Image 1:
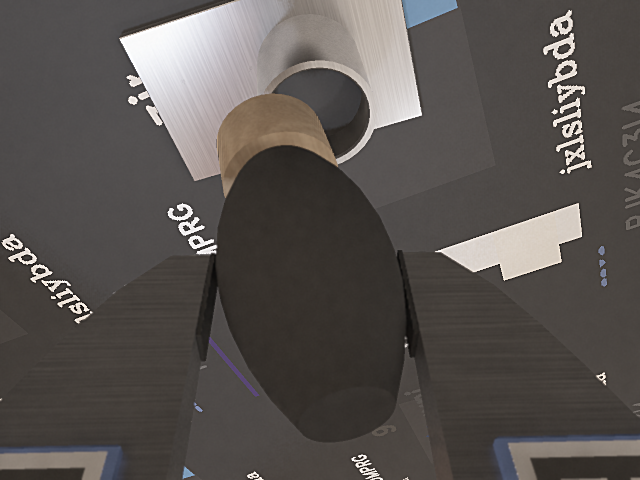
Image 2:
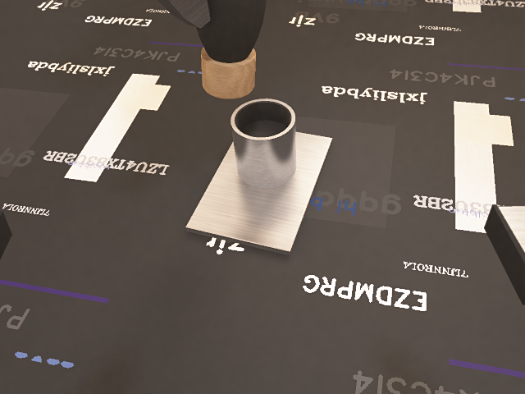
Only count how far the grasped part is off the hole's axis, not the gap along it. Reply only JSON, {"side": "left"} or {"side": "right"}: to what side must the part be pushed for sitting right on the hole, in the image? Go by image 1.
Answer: {"side": "right"}
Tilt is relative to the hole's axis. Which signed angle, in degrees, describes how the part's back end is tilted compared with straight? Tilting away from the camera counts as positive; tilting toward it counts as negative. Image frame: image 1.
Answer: +3°
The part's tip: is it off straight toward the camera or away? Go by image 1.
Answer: Toward, by 3°.
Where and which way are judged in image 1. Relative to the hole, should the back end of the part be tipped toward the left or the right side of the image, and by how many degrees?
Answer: Toward the left side, 7 degrees
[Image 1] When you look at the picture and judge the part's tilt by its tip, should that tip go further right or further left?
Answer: The tip should go further right.
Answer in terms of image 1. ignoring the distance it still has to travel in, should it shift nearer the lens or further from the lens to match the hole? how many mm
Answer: further from the lens, 7.1 mm
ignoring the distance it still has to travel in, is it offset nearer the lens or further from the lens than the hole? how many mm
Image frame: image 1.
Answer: nearer the lens, 7.1 mm
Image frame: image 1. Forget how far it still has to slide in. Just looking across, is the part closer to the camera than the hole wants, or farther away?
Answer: closer
